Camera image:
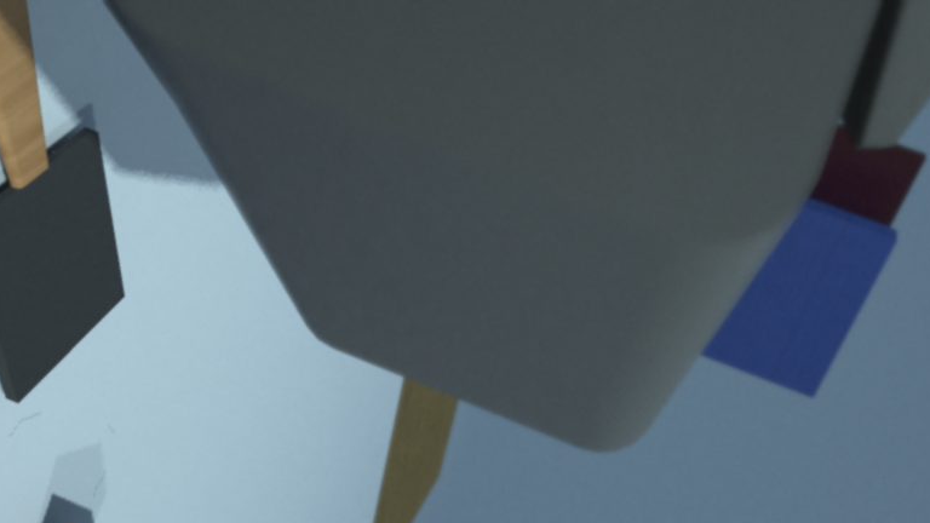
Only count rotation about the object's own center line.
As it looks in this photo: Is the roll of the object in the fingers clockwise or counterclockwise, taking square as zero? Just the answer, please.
Clockwise
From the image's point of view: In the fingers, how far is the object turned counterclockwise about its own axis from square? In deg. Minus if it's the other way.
-22
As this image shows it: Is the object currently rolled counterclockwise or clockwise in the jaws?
Clockwise
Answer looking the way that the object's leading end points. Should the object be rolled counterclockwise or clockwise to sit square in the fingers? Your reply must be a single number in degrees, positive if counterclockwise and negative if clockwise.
22
